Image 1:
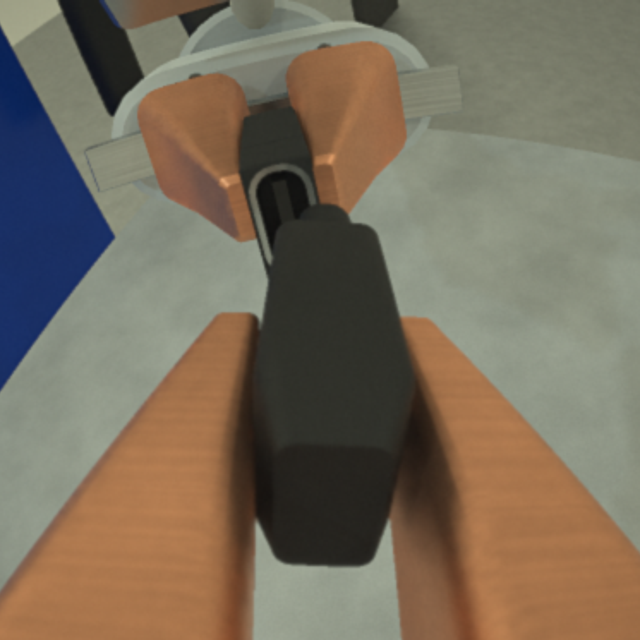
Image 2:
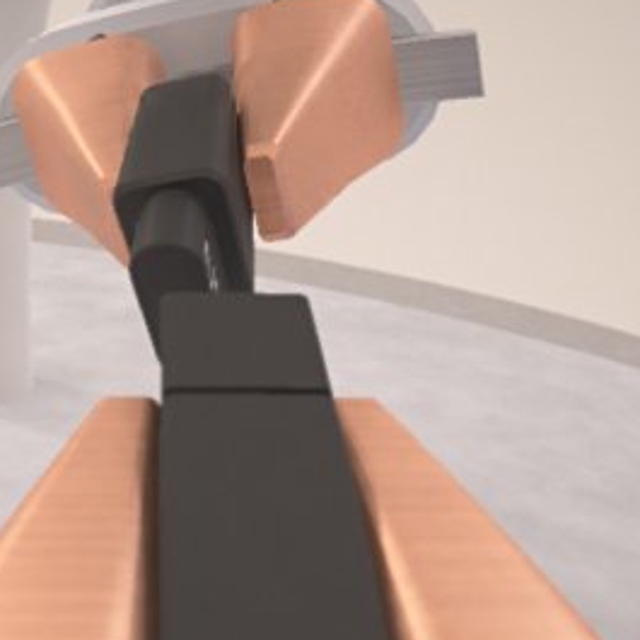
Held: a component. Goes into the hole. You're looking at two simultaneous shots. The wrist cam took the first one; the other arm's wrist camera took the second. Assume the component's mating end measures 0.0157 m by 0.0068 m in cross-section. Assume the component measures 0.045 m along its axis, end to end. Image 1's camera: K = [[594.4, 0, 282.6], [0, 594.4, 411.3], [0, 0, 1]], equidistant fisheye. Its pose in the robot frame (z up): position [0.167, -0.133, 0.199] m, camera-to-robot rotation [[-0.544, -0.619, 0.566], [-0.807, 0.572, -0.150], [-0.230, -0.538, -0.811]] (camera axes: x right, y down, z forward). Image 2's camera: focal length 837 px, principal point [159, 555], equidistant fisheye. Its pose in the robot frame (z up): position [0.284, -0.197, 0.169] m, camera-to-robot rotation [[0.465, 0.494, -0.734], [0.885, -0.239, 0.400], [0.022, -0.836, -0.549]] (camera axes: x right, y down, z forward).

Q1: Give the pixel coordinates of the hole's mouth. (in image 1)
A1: [288, 221]
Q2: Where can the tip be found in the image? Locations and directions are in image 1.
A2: [322, 259]
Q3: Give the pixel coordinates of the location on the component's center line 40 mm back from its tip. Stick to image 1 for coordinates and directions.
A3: [328, 468]
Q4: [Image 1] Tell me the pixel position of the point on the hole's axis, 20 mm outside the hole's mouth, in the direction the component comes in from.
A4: [296, 281]
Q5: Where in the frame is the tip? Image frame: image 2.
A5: [179, 315]
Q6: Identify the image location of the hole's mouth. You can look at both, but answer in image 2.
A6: [230, 397]
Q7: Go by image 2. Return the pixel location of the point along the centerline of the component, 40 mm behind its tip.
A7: [198, 138]
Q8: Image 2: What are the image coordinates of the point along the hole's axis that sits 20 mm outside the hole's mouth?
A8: [217, 271]
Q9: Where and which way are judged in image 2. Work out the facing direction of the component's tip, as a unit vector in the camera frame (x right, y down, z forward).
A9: [-0.08, 0.79, -0.61]
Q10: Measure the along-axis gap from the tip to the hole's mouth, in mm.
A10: 13.4 mm
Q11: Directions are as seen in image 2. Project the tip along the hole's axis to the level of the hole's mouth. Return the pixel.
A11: [182, 407]
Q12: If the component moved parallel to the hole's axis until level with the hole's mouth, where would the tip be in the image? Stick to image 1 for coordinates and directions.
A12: [313, 221]
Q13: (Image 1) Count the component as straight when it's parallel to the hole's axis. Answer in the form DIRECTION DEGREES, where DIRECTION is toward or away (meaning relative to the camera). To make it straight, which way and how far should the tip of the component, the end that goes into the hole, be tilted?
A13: toward 3
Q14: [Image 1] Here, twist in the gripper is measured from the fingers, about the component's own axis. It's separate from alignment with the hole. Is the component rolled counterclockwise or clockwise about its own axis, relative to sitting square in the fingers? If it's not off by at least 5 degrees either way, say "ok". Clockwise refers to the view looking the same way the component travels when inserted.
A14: ok
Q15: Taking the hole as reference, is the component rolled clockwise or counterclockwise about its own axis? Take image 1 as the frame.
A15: Clockwise
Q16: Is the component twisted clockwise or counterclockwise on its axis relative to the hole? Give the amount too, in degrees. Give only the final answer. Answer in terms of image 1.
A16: Clockwise, 14 degrees
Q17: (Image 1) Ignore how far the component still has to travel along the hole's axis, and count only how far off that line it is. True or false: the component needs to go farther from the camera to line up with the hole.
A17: False
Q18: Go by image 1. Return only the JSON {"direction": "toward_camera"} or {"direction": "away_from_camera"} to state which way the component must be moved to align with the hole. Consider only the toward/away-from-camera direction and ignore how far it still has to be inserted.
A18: {"direction": "toward_camera"}
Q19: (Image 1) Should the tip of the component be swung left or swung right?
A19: It should be swung left.
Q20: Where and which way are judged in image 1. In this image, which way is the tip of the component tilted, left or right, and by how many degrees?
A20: Right, 5 degrees
